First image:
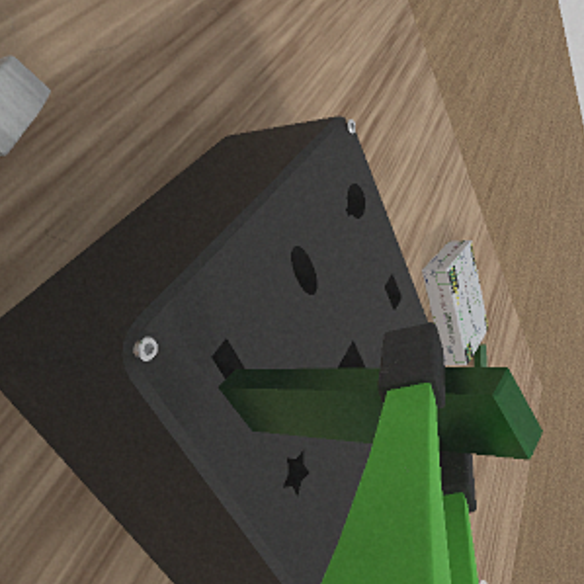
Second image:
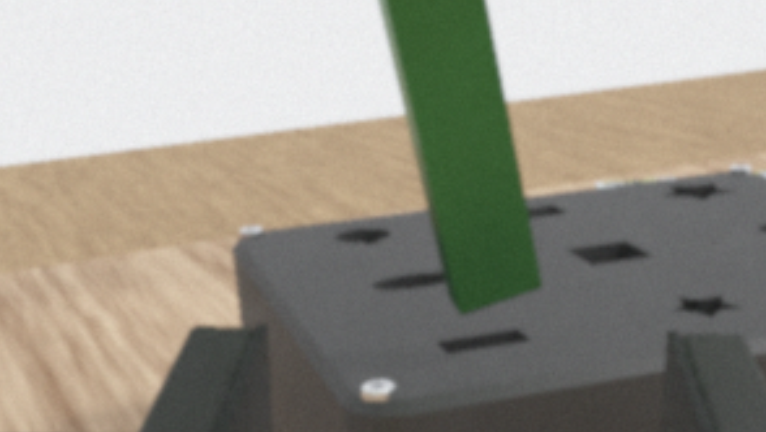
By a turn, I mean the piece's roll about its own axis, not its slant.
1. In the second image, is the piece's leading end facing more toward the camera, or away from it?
away
